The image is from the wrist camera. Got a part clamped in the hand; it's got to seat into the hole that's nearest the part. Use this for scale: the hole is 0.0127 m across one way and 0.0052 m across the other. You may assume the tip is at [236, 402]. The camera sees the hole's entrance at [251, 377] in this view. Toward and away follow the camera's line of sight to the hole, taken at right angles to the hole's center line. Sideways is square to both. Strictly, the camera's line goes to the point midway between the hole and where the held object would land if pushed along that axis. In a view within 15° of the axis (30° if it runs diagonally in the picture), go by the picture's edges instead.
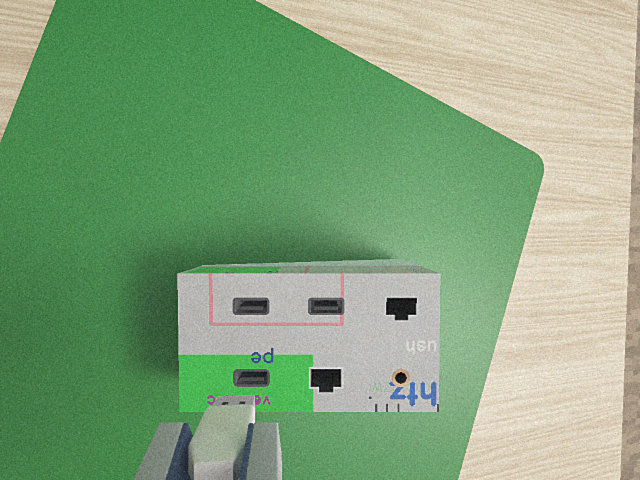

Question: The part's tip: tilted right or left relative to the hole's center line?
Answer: left
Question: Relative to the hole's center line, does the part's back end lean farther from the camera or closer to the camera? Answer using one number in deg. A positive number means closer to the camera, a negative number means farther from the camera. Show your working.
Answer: Tip at [236, 402]
30 mm back along its center line: [219, 456]
If it were straight, that would be at [208, 460]
The difference has a component of 8.1 px closer to the camera
At about 3.99 px/mm, that's 8.1 / 3.99 = 2.0 mm
Its back end leans asin(2.0 / 30) = 4° that way, so its tip points farther from the camera
Final answer: 4
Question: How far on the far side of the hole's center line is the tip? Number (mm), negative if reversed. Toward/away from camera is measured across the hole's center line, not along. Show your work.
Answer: Tip at [236, 402], hole at [251, 377]
Gap along the axis ≈ 26.8 mm
Pushed straight in, it lands at [251, 370]
Its miss has a component of 6.9 px closer to the camera
Scale that way ≈ 2.47 px/mm
Offset = 6.9 / 2.47 = 2.8 mm
Final answer: -2.8
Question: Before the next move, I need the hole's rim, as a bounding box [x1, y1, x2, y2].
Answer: [235, 371, 267, 384]
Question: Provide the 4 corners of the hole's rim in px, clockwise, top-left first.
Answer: [235, 371], [267, 371], [267, 384], [235, 384]
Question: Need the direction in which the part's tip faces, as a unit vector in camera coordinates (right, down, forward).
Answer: [-0.09, 0.00, 1.00]
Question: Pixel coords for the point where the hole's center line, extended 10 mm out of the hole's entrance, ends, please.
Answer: [246, 388]
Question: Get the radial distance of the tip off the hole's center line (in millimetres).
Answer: 3.0
